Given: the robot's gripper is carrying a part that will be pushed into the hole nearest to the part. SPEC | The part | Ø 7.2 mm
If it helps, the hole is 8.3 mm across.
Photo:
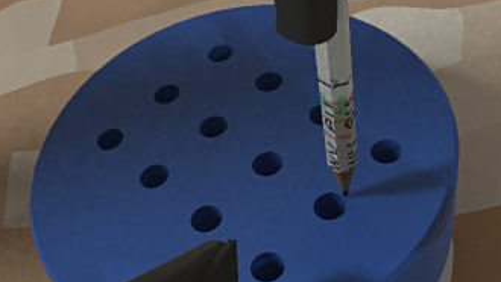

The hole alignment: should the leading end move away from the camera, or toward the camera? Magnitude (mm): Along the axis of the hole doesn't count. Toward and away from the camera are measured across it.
Toward, 2.1 mm

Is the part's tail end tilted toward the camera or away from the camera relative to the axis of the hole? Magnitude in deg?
Away, 3°

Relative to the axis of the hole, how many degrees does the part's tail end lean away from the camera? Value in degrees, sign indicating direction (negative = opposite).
+3

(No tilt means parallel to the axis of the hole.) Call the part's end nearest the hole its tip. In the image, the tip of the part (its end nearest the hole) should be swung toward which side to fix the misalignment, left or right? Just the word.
right
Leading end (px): (345, 196)
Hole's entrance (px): (329, 206)
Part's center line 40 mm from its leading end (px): (335, 73)
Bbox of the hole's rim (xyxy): [313, 192, 346, 220]
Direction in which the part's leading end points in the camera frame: [0.01, 0.66, 0.75]
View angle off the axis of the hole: 36°
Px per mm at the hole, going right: 4.0

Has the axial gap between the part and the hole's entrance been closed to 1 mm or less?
Yes
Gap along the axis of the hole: 0.2 mm
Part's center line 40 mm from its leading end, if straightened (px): (330, 80)
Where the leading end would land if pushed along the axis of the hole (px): (345, 196)
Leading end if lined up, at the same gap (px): (329, 205)
